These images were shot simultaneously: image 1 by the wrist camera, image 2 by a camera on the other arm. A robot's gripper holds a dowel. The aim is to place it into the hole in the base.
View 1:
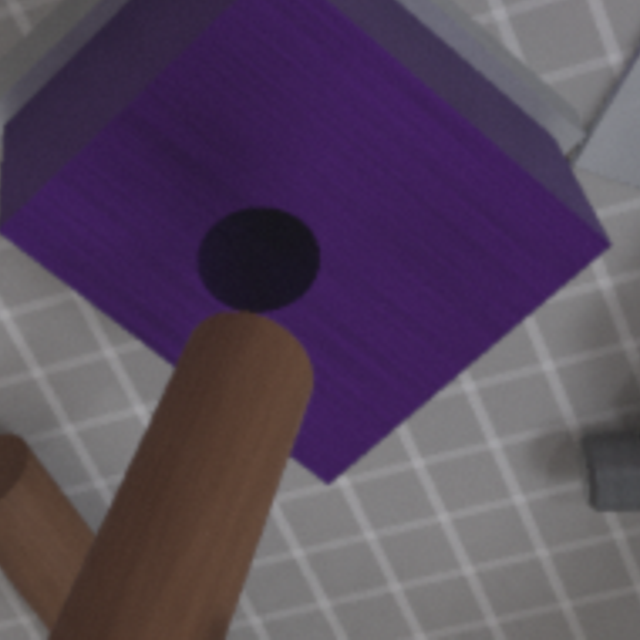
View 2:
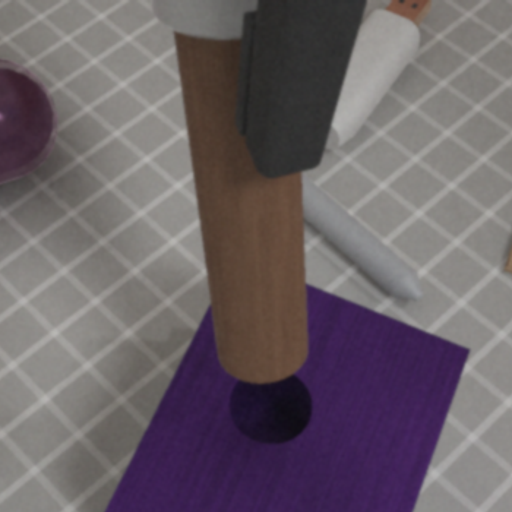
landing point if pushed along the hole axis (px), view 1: (233, 274)
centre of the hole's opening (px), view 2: (271, 405)
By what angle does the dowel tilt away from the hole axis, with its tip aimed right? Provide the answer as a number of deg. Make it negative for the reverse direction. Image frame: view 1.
+20
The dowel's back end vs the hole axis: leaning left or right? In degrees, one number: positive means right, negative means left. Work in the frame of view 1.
-20
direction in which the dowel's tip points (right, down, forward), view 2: [0.05, 0.67, 0.74]
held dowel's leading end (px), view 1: (248, 367)
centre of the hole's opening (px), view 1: (258, 260)
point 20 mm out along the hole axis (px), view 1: (280, 373)
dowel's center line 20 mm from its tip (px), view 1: (195, 498)
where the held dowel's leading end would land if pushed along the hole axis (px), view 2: (254, 393)
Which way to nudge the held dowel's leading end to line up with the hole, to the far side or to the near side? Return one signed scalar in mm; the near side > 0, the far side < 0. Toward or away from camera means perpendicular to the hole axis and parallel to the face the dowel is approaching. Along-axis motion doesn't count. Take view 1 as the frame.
+1
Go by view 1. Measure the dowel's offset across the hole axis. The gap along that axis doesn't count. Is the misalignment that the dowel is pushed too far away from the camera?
Yes
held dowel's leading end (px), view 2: (262, 350)
